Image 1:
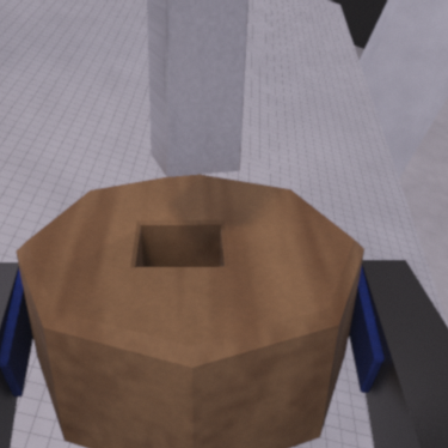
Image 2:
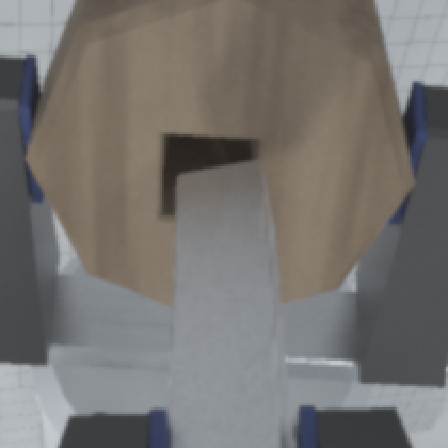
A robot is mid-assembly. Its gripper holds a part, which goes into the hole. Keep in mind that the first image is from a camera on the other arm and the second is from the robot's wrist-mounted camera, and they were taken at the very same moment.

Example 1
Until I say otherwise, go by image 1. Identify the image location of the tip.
[194, 161]
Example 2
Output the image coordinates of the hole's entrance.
[180, 242]
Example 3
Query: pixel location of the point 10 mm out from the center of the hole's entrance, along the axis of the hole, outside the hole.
[179, 175]
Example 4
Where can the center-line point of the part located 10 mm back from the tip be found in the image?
[195, 84]
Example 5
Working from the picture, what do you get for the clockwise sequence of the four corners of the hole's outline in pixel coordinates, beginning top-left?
[140, 222], [220, 221], [224, 264], [134, 265]
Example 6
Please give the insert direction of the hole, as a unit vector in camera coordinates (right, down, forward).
[-0.01, 0.82, 0.58]
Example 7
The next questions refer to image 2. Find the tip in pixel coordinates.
[226, 205]
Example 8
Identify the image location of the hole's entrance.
[209, 180]
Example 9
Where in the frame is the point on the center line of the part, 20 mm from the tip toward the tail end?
[229, 304]
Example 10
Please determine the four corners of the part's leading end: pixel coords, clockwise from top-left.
[175, 175], [261, 159], [275, 234], [194, 249]
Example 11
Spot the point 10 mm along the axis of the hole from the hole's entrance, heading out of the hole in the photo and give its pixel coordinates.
[207, 227]
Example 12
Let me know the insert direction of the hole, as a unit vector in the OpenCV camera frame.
[0.00, -0.75, 0.66]
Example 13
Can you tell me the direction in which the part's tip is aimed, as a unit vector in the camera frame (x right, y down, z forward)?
[-0.02, -0.70, 0.72]
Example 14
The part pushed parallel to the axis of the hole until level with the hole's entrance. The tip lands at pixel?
[227, 157]
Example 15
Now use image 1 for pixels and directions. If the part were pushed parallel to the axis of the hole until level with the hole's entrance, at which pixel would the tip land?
[194, 229]
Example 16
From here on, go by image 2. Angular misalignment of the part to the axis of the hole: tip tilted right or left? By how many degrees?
1 degree left
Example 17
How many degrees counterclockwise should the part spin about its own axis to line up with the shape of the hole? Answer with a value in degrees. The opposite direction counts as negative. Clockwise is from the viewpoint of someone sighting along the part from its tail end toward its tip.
-15
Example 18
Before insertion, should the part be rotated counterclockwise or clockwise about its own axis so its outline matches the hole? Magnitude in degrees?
15 degrees clockwise
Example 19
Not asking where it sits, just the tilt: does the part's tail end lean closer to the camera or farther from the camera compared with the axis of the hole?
Closer
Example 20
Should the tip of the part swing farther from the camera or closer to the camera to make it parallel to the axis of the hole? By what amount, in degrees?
4 degrees closer
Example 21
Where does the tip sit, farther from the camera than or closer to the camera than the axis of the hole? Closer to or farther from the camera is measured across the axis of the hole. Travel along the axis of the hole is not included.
Closer
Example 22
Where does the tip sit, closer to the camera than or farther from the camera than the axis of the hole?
Closer
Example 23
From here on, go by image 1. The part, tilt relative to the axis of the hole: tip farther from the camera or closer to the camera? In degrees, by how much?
4 degrees closer
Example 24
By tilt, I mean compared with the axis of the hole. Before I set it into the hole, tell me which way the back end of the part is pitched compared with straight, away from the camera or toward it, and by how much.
Away from the camera by 4°
